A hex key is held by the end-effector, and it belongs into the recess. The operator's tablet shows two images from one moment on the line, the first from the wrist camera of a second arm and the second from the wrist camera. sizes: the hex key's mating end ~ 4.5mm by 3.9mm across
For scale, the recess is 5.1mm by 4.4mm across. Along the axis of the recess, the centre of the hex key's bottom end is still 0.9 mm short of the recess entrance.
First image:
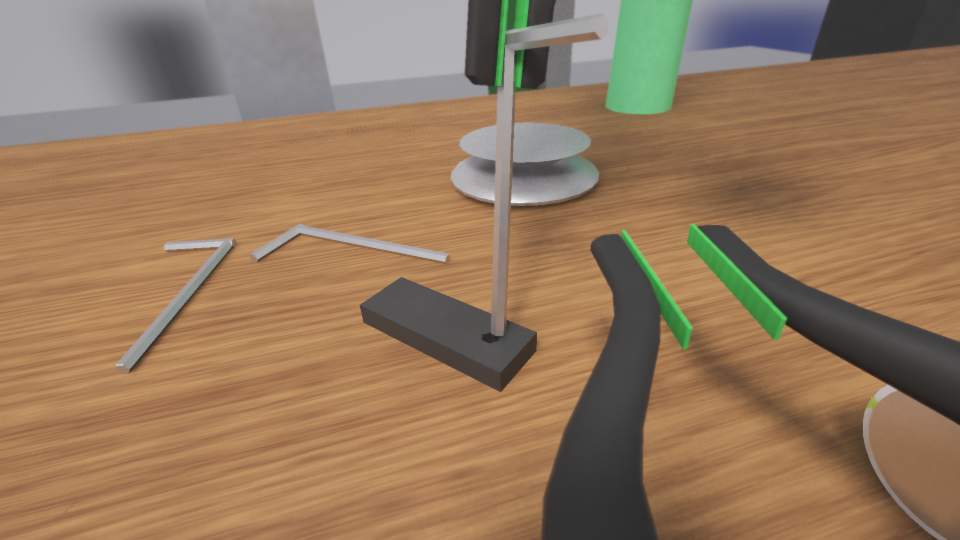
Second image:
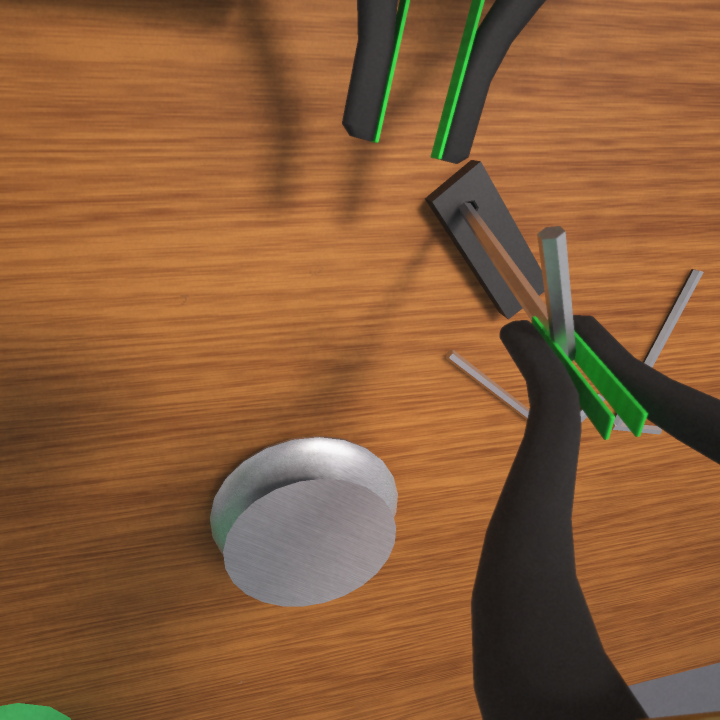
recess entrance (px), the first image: x=490, y=336
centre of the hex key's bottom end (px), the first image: x=498, y=333
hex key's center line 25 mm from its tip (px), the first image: x=501, y=251
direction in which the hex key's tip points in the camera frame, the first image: [-0.02, 0.94, 0.33]
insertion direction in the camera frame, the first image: [0.04, 0.84, 0.54]
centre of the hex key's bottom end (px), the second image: x=465, y=208
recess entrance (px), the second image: x=470, y=209
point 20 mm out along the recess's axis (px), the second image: x=498, y=220
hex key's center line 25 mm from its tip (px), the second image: x=487, y=240
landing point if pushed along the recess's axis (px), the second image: x=464, y=207
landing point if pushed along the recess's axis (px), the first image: x=498, y=335

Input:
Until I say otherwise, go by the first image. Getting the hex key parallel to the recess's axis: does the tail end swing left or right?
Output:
left

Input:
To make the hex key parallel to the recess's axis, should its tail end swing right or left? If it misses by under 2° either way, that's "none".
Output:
left

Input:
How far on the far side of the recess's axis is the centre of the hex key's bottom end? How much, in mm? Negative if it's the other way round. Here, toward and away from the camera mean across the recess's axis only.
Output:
0.1

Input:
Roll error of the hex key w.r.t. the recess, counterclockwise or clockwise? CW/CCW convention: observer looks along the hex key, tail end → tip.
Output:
clockwise

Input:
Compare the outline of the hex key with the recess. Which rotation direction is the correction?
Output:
Counterclockwise

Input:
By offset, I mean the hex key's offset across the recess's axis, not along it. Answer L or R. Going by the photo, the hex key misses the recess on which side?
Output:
R

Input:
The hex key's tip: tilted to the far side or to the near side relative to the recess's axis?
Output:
near side

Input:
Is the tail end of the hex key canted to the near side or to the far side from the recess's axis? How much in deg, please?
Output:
far side, 14°

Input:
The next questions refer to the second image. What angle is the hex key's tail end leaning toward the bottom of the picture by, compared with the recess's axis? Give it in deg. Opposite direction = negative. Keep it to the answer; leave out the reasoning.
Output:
14

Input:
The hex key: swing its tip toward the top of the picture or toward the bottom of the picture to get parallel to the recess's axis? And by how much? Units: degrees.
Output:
down, 14°
